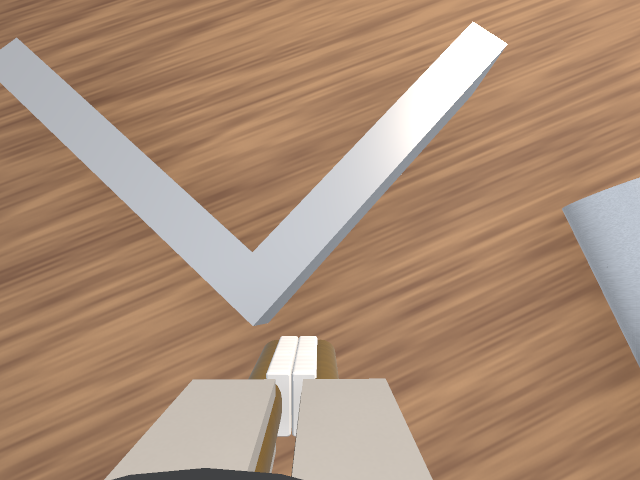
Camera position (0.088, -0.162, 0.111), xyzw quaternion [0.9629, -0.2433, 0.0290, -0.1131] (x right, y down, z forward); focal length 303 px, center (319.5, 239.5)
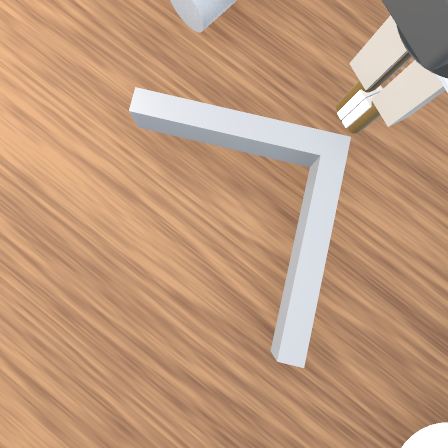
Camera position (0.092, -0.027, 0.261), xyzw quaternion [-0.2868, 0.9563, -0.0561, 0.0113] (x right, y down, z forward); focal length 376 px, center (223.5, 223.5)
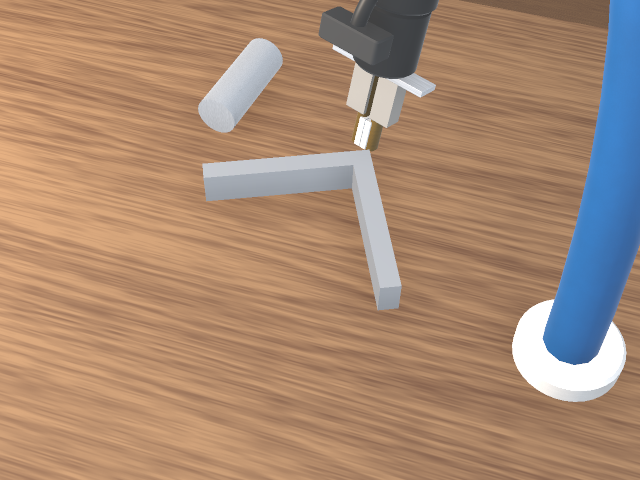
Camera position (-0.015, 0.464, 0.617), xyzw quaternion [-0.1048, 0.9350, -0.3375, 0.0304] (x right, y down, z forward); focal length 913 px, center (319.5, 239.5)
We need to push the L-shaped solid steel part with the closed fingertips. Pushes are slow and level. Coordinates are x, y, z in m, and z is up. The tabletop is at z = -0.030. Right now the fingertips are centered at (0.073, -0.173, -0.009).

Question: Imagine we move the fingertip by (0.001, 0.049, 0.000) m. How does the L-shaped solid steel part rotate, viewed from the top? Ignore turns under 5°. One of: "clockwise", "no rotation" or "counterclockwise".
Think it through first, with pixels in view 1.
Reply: The push goes from (298, 359) to (246, 245).
In view 1, it goes mostly up.
The center of mass is at (255, 171). Projected to the push's height, it's at (253, 165).
The push's line passes left of the center of mass.
Pushing up, left of the center of mass, turns it clockwise.
Answer: clockwise
